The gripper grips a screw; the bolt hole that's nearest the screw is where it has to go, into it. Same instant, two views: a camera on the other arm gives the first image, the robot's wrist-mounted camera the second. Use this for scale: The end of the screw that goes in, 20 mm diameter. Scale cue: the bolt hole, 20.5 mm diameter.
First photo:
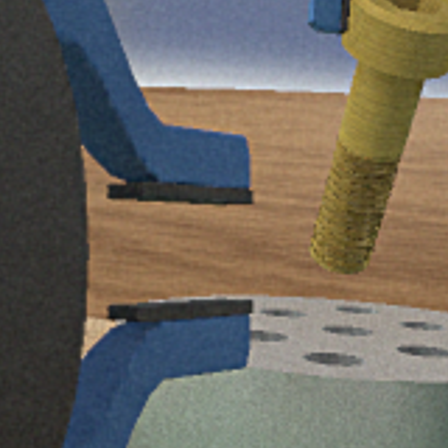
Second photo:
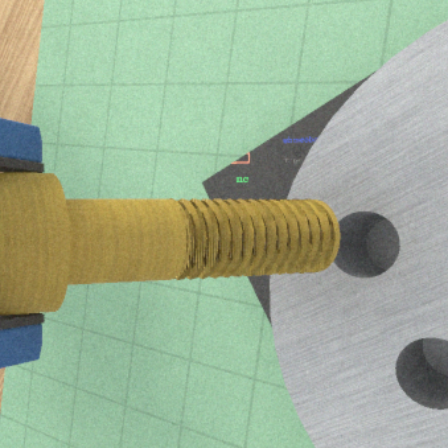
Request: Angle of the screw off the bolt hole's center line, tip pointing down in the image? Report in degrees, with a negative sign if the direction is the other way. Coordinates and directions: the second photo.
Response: -1
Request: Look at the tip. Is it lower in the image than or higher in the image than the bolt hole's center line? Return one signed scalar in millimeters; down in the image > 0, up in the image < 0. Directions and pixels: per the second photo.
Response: -2.4
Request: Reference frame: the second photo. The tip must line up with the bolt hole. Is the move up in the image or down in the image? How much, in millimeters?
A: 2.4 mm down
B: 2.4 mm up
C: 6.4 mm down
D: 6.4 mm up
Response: A
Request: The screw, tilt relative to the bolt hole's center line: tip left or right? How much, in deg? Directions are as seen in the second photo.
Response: right, 34°
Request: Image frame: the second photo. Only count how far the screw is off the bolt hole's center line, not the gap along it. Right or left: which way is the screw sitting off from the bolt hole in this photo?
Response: left
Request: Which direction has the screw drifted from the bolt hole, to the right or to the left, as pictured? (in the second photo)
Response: It has drifted to the left.
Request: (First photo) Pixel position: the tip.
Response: (339, 255)
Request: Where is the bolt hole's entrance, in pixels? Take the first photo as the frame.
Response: (334, 359)
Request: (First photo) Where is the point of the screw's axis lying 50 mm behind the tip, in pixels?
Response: (377, 120)
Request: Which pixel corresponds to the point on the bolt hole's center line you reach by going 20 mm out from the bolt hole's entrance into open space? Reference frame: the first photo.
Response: (339, 298)
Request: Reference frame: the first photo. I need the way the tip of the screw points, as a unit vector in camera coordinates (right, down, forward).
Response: [-0.21, 0.77, 0.61]
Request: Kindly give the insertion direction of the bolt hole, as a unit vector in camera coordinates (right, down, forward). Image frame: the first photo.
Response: [-0.08, 0.99, 0.08]
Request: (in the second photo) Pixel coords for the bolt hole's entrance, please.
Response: (363, 244)
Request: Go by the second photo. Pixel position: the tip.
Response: (315, 235)
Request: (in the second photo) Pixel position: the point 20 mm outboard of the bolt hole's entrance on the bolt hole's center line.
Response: (346, 244)
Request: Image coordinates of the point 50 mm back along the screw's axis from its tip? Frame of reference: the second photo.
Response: (141, 240)
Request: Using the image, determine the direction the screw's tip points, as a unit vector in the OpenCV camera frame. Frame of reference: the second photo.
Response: [0.94, -0.02, 0.33]
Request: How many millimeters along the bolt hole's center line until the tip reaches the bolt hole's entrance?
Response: 34.2 mm
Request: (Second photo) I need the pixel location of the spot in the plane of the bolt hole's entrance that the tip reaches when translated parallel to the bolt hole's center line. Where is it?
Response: (349, 237)
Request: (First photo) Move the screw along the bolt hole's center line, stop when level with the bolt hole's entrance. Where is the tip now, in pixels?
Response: (330, 361)
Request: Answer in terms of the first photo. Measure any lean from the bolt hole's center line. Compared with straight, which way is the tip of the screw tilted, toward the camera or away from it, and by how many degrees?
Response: Away from the camera, 33°
